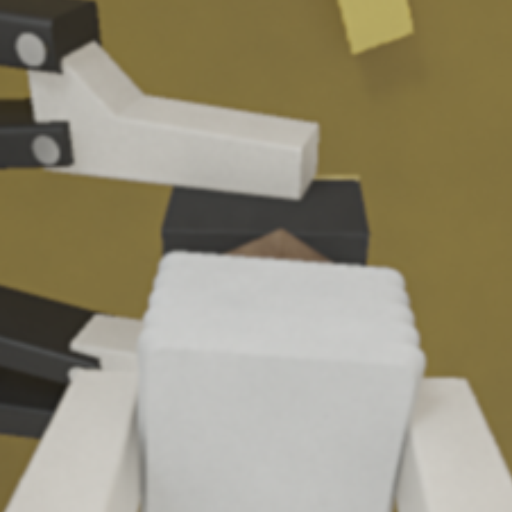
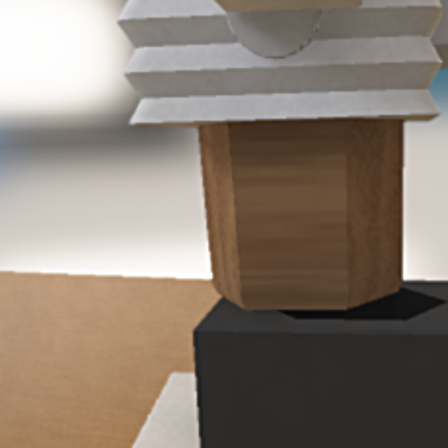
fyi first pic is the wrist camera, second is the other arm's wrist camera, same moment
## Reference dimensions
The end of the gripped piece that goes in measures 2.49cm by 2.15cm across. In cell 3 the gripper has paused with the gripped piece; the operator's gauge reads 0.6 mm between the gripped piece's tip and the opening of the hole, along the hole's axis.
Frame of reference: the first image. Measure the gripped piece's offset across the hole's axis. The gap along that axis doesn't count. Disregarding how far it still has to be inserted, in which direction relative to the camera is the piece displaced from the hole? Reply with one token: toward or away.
toward
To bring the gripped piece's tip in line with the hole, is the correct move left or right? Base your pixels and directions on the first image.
Left
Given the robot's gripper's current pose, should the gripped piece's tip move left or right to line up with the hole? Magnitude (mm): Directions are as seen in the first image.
Left, 1.5 mm
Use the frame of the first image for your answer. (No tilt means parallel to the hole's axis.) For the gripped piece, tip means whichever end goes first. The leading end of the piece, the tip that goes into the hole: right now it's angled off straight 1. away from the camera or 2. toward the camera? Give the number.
1
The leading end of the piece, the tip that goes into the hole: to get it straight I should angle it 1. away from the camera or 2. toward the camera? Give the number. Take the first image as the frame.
2
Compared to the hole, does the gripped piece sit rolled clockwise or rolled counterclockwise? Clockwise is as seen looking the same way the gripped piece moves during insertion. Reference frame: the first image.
Clockwise
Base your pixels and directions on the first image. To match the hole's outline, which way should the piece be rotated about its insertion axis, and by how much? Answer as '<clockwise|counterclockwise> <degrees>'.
counterclockwise 3.5
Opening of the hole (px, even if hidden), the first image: x=263, y=332
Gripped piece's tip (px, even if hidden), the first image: x=274, y=302
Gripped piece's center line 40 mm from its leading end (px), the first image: x=271, y=462
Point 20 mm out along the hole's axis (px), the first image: x=260, y=406
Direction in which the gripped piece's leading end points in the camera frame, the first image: [0.02, -0.58, 0.81]
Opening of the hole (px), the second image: x=350, y=300
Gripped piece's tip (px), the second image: x=306, y=292
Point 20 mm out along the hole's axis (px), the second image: x=353, y=131
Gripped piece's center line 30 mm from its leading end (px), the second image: x=295, y=31
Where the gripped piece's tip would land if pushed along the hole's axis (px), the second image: x=306, y=296
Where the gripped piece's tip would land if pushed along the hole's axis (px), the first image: x=274, y=300
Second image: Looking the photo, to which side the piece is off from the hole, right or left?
Left
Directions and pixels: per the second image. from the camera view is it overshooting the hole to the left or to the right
to the left
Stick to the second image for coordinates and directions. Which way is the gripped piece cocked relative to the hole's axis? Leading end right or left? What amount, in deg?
Right, 2.1°
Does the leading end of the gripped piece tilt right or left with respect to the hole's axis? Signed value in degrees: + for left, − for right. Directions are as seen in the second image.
-2.1
